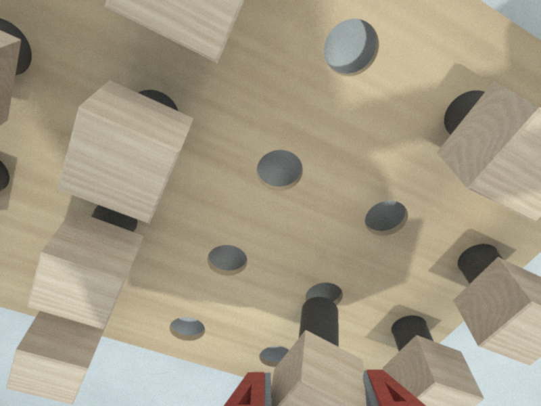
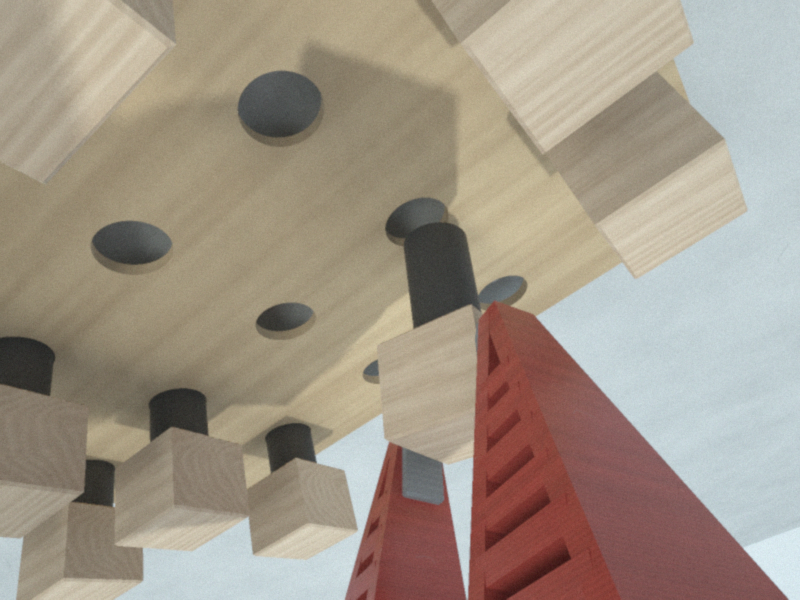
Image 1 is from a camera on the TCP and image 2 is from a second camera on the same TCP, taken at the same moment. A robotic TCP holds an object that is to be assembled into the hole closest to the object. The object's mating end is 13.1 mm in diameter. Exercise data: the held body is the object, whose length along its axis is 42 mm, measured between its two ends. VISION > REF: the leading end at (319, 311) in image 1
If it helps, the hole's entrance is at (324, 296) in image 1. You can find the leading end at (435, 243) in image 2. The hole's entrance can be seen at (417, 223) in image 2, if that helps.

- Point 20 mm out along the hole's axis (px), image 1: (332, 342)
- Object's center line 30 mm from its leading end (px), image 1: (316, 380)
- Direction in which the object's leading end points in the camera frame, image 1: [0.14, -0.43, 0.89]
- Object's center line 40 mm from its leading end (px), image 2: (464, 429)
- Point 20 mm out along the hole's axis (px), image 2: (448, 297)
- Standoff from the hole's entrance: 0.0034 m
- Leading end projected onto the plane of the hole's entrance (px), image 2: (430, 232)
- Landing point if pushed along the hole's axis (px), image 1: (318, 304)

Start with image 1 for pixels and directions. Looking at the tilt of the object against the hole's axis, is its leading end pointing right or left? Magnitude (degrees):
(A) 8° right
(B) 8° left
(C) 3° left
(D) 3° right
A

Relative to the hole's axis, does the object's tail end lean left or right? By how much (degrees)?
Left, 8°

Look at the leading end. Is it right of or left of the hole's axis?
Left

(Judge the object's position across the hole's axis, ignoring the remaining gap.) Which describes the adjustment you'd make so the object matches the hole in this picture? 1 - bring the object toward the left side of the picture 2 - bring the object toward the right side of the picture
2

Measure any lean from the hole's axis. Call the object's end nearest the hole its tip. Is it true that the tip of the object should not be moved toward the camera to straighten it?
No

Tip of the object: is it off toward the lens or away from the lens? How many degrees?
Away from the lens, 8°

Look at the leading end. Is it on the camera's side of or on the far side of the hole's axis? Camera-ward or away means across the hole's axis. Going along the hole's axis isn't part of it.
Far side

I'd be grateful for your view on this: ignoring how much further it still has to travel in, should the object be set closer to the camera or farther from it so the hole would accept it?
closer

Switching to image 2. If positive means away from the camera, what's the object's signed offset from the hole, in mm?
+4.0 mm

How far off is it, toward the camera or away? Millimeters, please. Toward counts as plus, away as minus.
-4.0 mm

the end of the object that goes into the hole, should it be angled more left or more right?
left

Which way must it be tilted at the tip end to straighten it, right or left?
left
